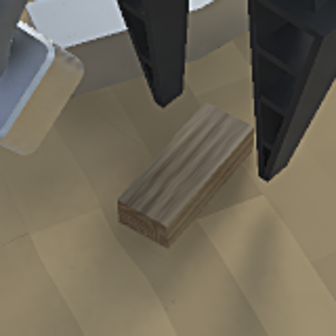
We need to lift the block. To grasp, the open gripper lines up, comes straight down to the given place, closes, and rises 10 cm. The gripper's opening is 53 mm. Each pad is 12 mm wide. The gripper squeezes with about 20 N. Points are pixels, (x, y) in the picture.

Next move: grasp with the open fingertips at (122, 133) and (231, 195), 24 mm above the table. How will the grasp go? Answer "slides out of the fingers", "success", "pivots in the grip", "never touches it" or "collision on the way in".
never touches it
